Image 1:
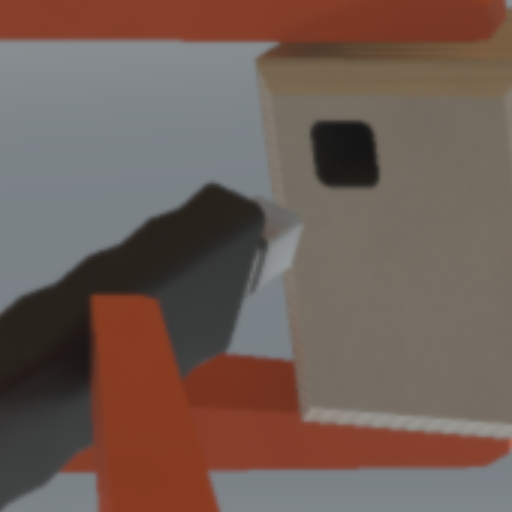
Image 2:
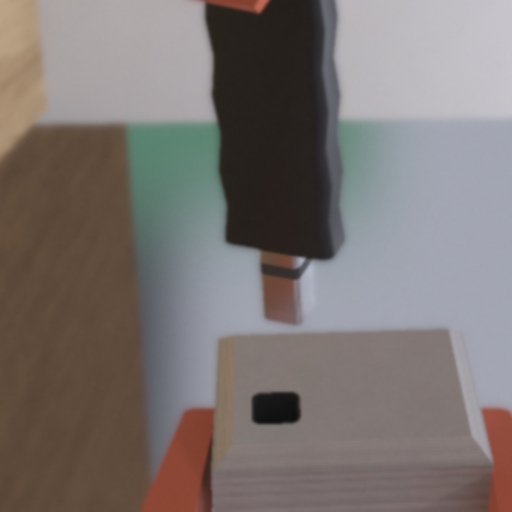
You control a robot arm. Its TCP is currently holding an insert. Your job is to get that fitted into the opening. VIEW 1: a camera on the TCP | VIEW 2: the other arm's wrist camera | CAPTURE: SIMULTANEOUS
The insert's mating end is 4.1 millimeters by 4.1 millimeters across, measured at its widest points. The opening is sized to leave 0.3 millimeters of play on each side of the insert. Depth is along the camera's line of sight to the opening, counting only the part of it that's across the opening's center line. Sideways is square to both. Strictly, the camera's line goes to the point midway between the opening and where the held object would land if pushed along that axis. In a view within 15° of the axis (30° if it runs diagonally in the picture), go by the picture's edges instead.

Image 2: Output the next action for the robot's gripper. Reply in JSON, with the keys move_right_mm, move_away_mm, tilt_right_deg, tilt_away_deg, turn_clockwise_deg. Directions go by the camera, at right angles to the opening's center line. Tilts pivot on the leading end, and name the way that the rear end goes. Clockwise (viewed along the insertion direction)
{"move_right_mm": -1.4, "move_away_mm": 0.2, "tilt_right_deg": 3, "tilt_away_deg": 0, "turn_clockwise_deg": -23}

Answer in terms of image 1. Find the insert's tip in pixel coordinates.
(271, 230)

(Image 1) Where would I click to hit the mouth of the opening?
(344, 154)

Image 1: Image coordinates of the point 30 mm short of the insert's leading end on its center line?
(39, 386)

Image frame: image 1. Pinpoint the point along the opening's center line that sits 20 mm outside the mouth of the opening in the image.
(218, 251)

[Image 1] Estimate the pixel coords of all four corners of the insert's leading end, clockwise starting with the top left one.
(252, 190), (306, 216), (290, 270), (237, 244)

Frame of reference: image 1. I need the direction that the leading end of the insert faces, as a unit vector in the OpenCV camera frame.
[0.50, -0.15, 0.85]

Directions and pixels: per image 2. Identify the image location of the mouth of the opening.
(276, 407)

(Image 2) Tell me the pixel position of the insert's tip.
(289, 311)

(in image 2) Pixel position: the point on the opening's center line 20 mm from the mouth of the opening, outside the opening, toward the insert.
(273, 241)

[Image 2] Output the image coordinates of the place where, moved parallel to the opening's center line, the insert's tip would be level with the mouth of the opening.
(290, 408)

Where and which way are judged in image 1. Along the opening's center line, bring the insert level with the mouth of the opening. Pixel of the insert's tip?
(344, 173)

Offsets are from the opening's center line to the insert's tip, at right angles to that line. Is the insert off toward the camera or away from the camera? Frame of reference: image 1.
away from the camera

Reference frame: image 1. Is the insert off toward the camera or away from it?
away
